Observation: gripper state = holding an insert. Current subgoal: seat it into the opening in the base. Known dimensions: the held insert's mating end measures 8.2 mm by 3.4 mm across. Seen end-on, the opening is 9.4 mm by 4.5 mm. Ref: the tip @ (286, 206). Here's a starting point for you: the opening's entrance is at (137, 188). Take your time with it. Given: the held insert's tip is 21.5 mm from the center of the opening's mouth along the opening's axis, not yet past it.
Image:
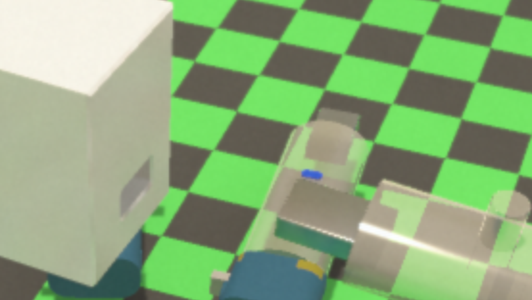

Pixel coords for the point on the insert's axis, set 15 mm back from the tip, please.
(399, 243)
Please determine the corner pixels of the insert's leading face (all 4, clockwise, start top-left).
(298, 178), (294, 197), (273, 235), (277, 216)
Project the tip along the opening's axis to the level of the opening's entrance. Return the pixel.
(134, 161)
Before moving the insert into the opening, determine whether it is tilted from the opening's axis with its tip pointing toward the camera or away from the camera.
Toward
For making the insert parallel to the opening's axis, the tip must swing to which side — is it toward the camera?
No
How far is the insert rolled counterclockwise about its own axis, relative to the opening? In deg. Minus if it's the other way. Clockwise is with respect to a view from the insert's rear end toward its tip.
3
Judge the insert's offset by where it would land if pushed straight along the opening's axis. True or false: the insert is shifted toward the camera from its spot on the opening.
True
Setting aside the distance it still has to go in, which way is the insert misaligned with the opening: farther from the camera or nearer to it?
Nearer
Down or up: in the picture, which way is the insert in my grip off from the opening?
up
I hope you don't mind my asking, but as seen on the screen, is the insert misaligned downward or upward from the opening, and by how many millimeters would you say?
Upward, 3 mm
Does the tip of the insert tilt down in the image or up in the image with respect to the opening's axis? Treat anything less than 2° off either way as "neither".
neither
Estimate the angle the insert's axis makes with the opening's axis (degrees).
5
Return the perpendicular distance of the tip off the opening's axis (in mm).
5
